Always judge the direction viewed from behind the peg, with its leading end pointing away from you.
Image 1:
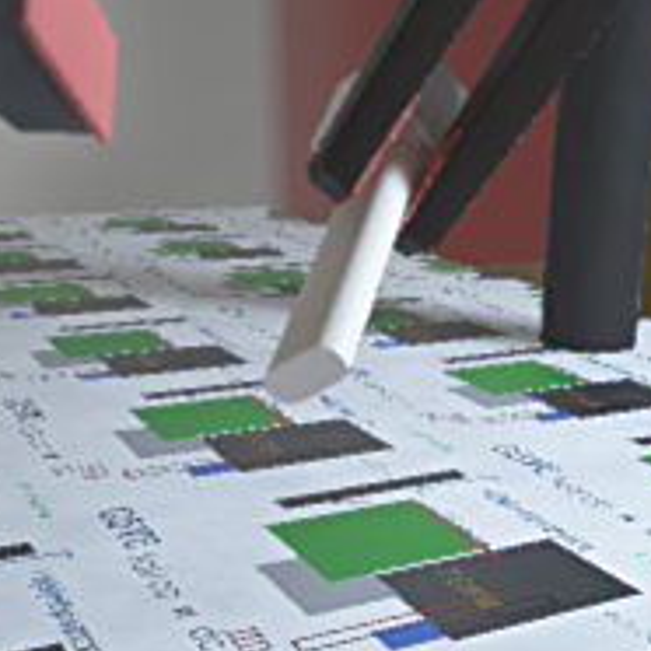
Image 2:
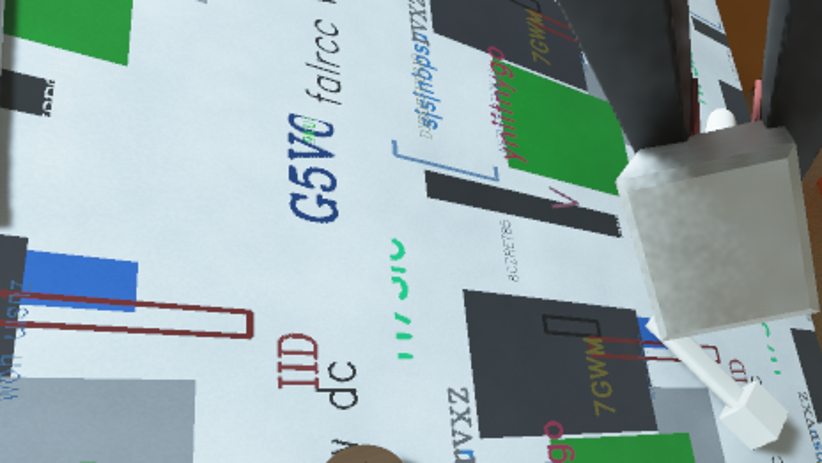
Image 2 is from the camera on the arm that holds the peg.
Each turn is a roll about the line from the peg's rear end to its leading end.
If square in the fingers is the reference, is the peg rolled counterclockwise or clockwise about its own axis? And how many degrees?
counterclockwise, 13.4°
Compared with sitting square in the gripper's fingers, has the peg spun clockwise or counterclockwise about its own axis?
counterclockwise
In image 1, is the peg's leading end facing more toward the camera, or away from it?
toward
